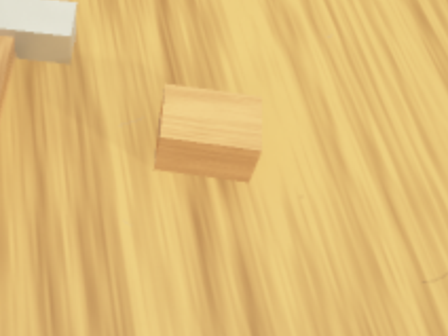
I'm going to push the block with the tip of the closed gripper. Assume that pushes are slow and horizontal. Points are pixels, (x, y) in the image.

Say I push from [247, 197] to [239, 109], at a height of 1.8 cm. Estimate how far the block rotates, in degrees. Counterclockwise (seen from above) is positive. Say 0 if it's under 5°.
61
